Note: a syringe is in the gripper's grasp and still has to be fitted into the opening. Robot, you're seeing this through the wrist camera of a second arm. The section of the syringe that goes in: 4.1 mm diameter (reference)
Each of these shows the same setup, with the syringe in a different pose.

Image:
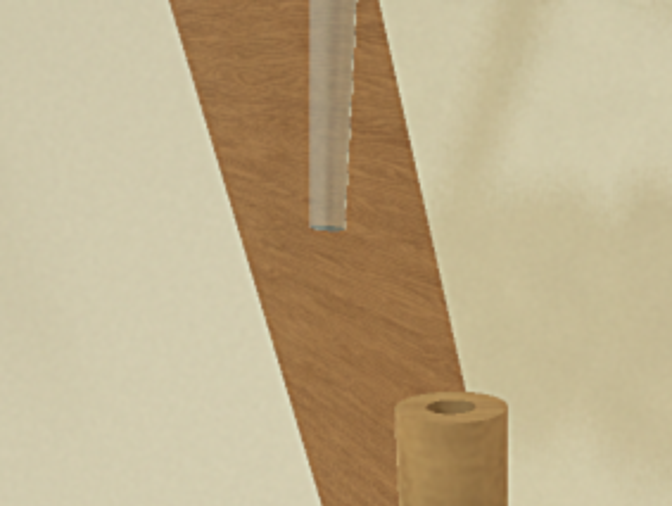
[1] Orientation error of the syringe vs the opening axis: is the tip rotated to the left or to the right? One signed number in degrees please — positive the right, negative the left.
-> -5

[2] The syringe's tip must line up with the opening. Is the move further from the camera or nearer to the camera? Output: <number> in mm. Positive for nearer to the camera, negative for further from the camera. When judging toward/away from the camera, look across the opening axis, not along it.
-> 12

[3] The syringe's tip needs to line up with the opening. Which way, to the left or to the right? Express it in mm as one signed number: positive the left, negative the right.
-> -11

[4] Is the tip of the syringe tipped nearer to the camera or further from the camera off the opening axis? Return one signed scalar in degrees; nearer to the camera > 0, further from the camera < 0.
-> -1
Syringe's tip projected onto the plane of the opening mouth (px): [337, 378]

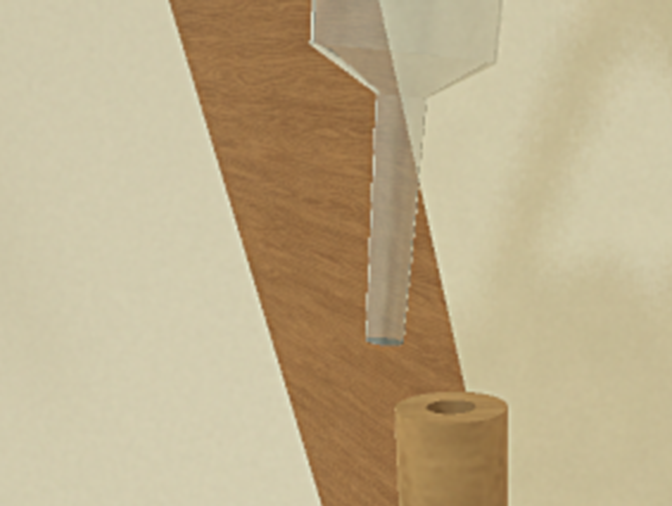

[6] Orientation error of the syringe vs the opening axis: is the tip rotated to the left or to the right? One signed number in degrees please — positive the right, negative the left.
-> -7

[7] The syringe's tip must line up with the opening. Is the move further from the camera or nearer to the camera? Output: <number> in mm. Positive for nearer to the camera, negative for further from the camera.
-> -2

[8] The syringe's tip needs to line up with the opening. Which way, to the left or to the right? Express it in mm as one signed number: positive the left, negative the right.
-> -6

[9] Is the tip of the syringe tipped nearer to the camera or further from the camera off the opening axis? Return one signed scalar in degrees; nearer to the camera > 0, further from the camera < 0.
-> 1
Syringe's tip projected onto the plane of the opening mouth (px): [387, 414]

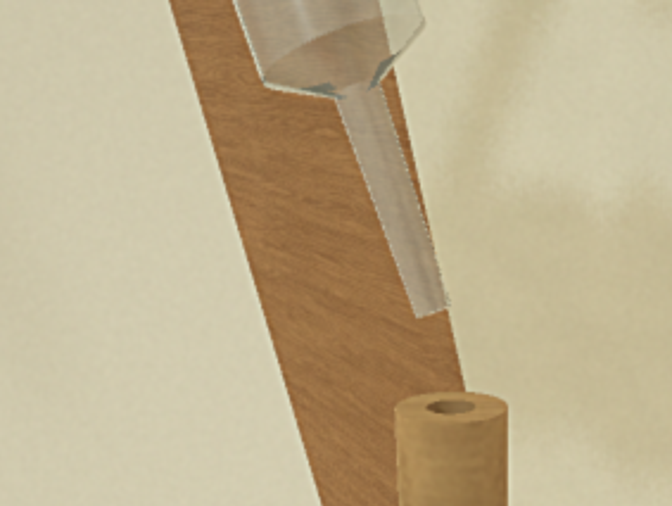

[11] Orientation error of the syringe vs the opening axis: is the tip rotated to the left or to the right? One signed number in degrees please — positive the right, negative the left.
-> 18

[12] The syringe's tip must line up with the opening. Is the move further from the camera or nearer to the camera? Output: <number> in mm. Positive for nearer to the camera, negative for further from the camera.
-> 1

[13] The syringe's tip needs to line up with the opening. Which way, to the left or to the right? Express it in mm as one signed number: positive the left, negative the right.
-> -1

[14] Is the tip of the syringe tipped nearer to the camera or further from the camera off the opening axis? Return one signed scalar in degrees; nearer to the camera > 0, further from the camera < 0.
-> 14
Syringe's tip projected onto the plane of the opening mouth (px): [436, 402]
